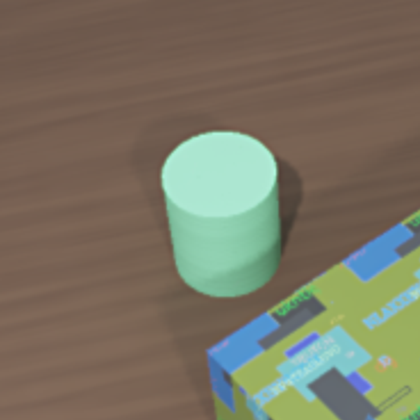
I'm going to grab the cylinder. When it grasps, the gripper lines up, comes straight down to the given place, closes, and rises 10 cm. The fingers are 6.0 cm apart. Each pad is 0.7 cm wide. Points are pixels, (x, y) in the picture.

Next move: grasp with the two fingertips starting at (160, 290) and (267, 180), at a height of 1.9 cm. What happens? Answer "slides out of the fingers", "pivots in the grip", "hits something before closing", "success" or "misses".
success
